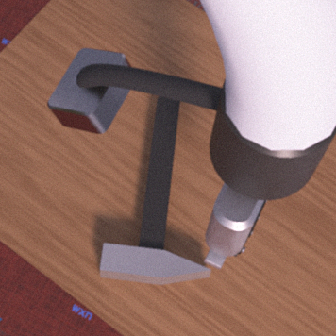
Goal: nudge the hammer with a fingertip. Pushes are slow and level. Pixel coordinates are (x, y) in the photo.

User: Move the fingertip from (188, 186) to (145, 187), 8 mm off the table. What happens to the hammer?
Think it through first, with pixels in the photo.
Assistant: In the photo, it goes mostly left.
The center of mass is at (146, 256).
The push's line passes above the center of mass.
Pushing left, above the center of mass, turns it counterclockwise.
Answer: It slides, and turns counterclockwise by about 25° (seen from above).
